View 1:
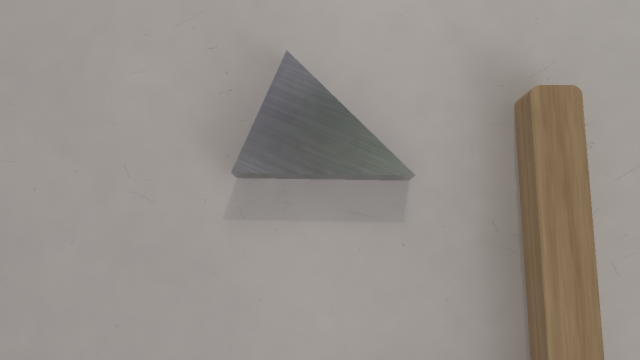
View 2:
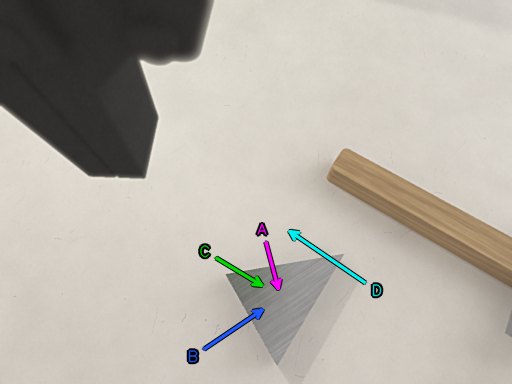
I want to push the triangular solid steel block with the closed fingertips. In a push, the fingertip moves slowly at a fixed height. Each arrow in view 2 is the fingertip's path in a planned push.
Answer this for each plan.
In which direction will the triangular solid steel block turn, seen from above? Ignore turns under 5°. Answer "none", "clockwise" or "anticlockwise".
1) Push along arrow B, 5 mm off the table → none
